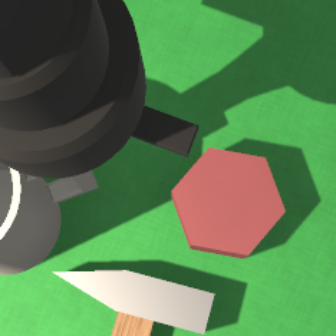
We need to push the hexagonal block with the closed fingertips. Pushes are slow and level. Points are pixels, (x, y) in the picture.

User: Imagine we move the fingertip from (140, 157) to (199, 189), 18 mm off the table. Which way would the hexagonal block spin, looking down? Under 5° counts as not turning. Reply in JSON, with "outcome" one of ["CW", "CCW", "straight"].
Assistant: {"outcome": "straight"}
